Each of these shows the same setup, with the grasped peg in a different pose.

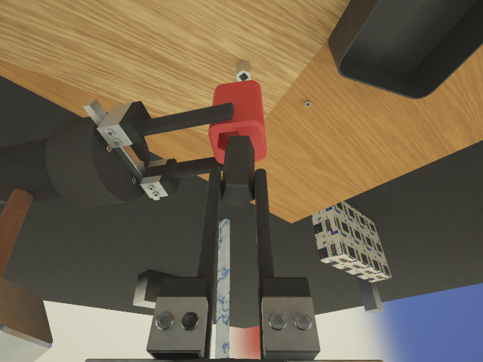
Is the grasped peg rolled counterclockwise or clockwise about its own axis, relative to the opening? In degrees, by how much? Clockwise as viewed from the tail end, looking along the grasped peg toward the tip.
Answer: Clockwise, 8 deg
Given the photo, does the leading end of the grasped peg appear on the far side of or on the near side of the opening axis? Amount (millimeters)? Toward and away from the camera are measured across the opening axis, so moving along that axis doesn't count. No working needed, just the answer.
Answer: Near side, 4 mm
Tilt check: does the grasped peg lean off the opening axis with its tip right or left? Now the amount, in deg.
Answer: Right, 1 deg
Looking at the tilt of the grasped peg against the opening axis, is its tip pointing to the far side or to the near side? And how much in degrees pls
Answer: Far side, 2 deg

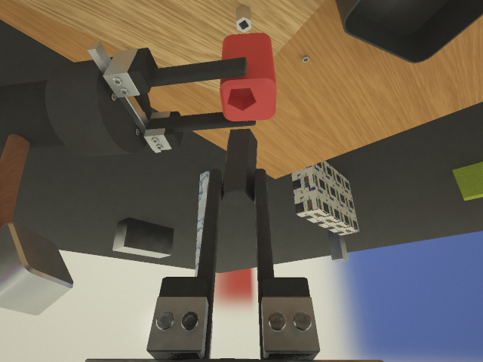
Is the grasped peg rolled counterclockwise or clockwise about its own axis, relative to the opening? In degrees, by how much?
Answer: Counterclockwise, 4 deg
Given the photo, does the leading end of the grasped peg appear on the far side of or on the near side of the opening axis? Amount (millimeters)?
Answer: Far side, 5 mm
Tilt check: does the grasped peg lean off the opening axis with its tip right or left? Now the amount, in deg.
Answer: Right, 4 deg
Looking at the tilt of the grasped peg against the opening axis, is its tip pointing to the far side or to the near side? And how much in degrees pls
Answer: 0 deg

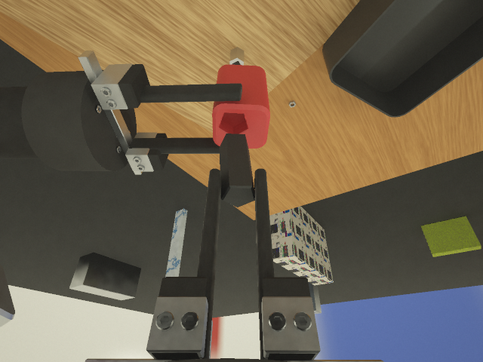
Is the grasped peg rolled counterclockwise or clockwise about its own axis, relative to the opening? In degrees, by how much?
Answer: Clockwise, 4 deg
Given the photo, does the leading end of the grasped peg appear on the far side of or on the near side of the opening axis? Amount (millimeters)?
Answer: Far side, 5 mm
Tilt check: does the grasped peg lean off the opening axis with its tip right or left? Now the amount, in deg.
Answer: Left, 5 deg

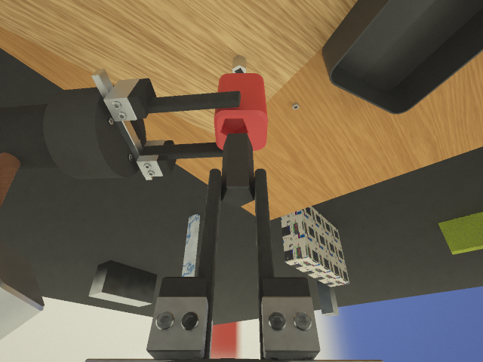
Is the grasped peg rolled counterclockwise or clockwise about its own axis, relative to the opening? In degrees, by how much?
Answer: 0 deg
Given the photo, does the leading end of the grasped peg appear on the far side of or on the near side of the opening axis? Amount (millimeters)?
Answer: Near side, 5 mm
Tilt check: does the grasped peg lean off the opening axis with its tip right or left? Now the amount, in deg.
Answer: Left, 1 deg
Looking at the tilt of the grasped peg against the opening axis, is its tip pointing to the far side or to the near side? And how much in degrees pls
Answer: Near side, 2 deg

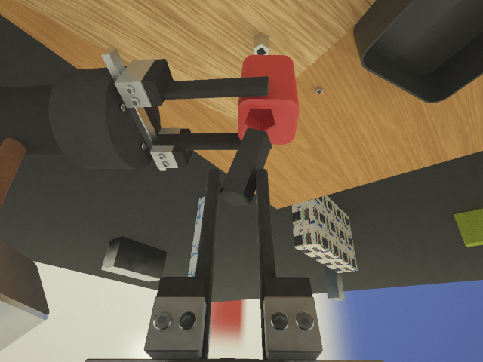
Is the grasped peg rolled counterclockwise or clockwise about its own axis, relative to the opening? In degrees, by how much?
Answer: 0 deg
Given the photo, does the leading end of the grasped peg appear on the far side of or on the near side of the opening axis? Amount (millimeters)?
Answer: Far side, 6 mm
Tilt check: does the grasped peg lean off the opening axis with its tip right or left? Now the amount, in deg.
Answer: Right, 16 deg
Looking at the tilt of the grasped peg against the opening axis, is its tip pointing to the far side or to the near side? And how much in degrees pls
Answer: Near side, 8 deg

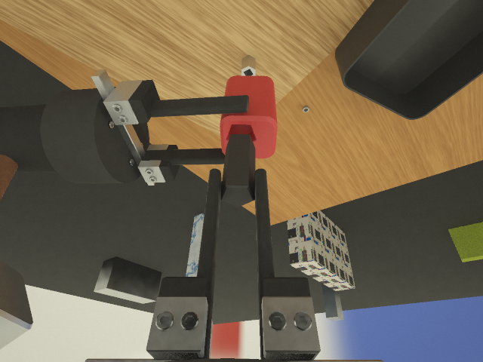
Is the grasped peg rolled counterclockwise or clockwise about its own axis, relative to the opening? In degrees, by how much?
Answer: 0 deg
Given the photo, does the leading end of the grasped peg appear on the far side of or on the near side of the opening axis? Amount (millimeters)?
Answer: 0 mm
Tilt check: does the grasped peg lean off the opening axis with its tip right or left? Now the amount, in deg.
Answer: 0 deg
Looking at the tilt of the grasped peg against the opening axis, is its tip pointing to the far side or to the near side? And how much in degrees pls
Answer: 0 deg

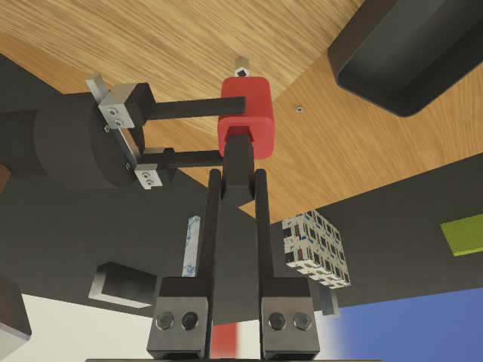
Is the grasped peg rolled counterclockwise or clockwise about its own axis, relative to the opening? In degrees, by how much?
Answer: 0 deg
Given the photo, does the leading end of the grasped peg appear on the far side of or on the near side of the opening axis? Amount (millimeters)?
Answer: 0 mm
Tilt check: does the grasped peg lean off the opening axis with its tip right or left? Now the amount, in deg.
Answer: 0 deg
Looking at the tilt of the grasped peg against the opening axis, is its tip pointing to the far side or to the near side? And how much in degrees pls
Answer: 0 deg

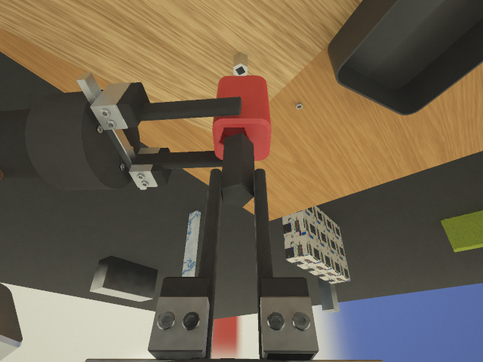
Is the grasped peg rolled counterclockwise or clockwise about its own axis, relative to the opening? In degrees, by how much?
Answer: Counterclockwise, 20 deg
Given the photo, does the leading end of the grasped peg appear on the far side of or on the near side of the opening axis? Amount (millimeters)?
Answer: Far side, 2 mm
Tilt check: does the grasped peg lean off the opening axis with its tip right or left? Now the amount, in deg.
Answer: 0 deg
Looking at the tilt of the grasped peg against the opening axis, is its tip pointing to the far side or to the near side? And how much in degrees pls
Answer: Far side, 1 deg
